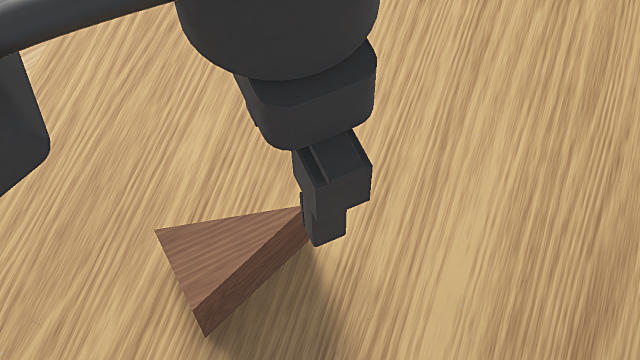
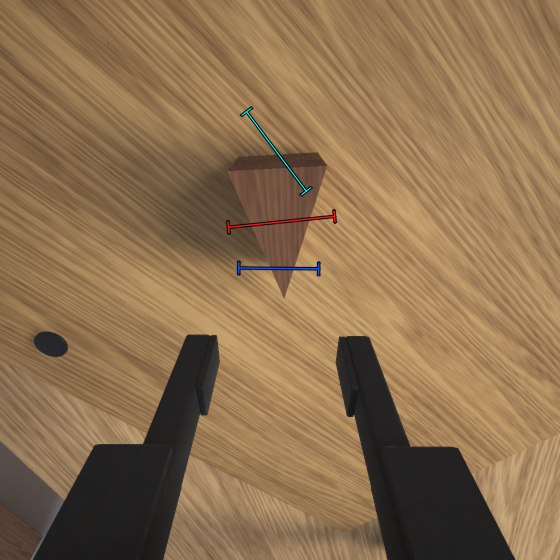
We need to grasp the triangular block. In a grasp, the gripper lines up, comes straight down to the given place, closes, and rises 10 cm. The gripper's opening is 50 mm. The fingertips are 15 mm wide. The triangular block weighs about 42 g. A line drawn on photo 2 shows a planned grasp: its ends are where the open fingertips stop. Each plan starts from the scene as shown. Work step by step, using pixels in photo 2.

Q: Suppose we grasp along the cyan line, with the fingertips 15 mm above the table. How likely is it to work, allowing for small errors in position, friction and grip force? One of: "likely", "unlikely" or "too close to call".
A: Open fingertips: [246, 111] and [306, 191]
Way in: a finger hits the triangular block at [308, 224].
Answer: unlikely

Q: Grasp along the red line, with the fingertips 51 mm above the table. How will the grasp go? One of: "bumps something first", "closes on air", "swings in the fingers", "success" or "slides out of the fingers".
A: Open fingertips: [228, 227] and [334, 216]
Way in: clear.
Between the pads: nothing. They close 8 mm short of it.
Answer: closes on air
